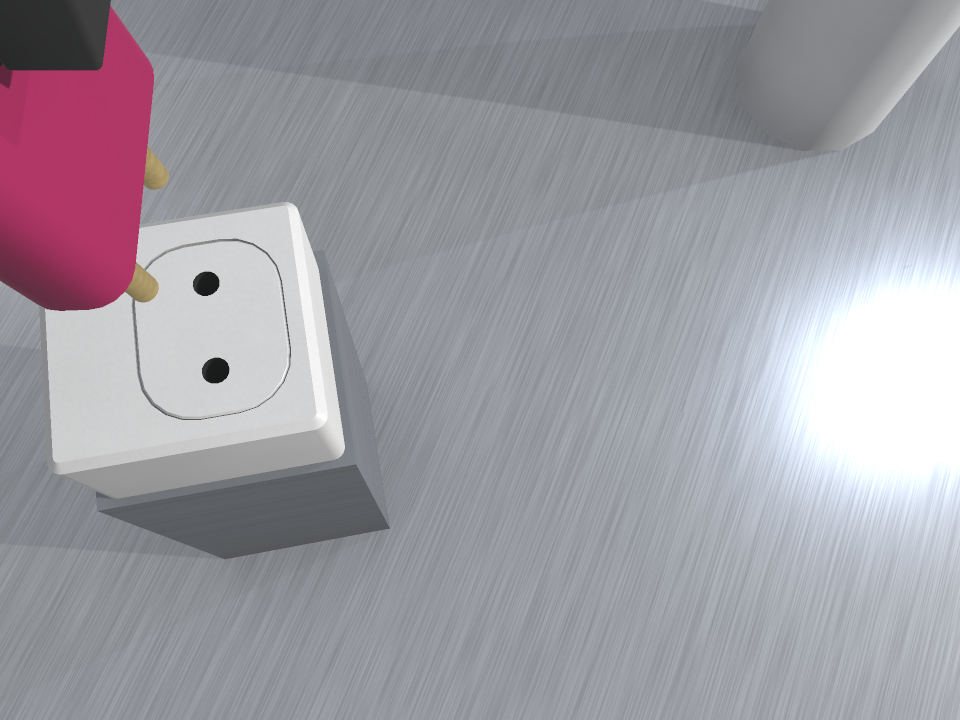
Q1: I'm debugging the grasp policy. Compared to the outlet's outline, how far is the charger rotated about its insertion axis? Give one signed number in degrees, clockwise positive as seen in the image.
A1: 10°

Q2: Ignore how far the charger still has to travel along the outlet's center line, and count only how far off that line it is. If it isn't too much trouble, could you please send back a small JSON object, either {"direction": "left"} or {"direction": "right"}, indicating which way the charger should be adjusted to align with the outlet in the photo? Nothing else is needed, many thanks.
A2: {"direction": "left"}

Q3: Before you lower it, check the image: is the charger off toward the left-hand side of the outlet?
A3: No

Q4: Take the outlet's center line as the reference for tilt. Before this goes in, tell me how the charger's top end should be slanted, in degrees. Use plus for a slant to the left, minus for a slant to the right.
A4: -6°

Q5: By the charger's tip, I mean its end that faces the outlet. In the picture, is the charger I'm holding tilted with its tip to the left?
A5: No
